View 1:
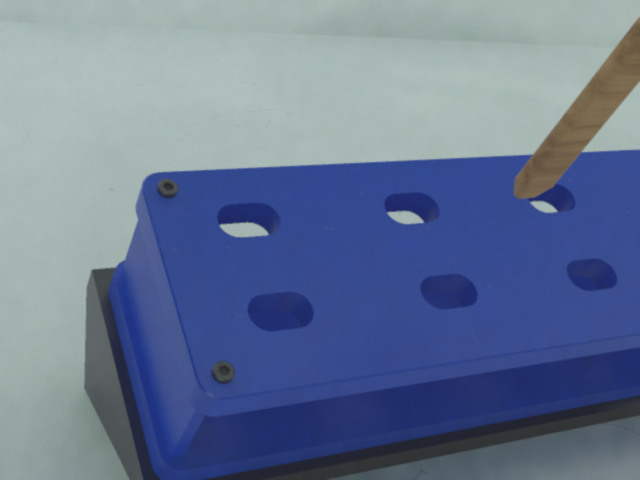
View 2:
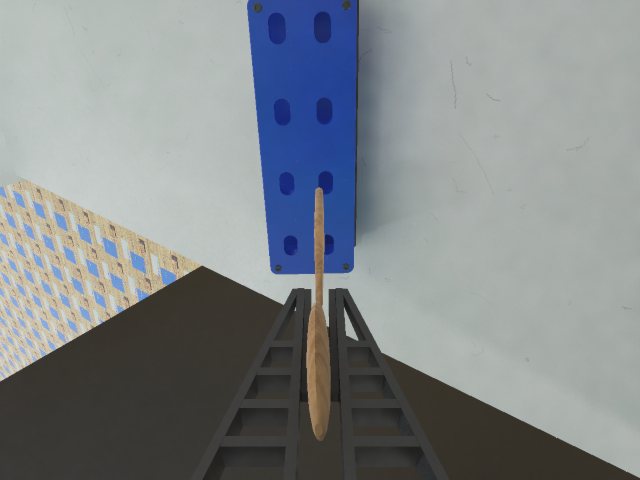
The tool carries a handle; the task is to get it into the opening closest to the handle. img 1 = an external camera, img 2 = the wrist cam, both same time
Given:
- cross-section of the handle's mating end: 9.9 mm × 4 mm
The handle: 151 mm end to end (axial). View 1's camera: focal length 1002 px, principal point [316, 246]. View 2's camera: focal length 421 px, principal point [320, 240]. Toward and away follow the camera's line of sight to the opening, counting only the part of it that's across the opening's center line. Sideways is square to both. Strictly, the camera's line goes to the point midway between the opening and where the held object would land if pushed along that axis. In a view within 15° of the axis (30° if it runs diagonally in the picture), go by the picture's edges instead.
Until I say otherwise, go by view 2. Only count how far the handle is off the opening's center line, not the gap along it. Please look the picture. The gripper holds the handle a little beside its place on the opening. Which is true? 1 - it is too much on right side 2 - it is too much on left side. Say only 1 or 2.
2
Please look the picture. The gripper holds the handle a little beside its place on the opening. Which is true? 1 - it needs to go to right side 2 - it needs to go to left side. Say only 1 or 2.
1
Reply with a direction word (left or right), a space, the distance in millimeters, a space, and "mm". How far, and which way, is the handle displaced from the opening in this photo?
left 3.8 mm
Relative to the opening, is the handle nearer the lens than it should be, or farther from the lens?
Nearer
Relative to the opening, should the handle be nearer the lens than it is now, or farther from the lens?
Farther
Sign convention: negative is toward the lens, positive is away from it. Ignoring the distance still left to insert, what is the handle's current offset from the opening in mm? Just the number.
-4.5
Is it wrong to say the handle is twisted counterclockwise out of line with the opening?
No
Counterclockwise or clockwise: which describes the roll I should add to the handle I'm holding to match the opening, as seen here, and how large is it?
Clockwise, 3°.
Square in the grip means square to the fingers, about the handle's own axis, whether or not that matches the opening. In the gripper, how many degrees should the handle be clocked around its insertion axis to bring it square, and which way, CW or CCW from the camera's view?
4° CW
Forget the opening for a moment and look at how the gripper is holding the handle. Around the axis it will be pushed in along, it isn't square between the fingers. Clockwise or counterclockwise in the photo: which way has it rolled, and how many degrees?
counterclockwise, 4 degrees
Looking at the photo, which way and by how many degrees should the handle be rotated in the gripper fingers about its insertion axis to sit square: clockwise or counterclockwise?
clockwise, 4°
